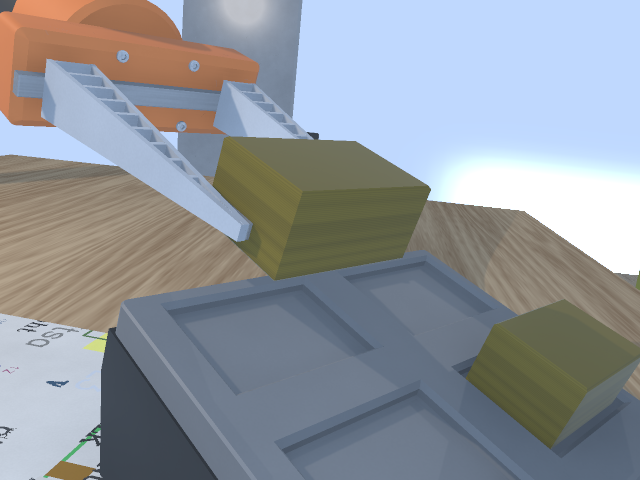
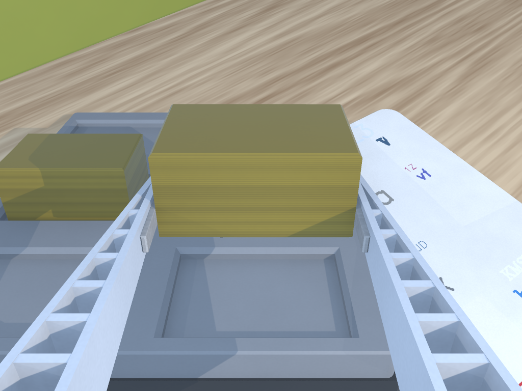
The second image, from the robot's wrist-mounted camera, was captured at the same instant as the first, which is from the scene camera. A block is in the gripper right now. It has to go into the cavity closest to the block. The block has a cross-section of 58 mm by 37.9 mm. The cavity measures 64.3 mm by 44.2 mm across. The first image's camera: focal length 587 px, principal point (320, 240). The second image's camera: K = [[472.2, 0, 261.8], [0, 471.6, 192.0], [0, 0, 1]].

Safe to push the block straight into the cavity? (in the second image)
Yes. It's lined up and straight, so slide it straight in.

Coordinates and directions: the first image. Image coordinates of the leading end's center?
(307, 240)

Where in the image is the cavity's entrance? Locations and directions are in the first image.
(276, 325)

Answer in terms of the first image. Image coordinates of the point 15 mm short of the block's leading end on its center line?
(320, 200)

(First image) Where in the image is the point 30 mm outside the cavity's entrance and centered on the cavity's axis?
(300, 255)

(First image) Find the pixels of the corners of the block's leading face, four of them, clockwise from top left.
(208, 219), (331, 209), (397, 258), (274, 281)

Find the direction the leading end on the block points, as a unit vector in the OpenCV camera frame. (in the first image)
[-0.30, 0.86, 0.42]

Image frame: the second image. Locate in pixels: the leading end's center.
(256, 204)

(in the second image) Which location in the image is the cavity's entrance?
(257, 287)

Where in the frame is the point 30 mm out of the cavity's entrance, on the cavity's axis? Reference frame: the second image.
(256, 222)

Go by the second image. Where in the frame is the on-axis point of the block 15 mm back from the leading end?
(256, 165)

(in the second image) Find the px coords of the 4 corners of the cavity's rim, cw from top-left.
(180, 250), (335, 250), (352, 333), (160, 333)

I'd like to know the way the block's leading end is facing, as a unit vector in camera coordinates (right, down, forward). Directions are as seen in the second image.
[0.00, 0.85, 0.53]

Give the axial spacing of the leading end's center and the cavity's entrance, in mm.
37

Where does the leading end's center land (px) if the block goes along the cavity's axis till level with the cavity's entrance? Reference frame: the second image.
(257, 286)

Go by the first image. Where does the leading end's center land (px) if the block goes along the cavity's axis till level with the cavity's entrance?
(278, 327)
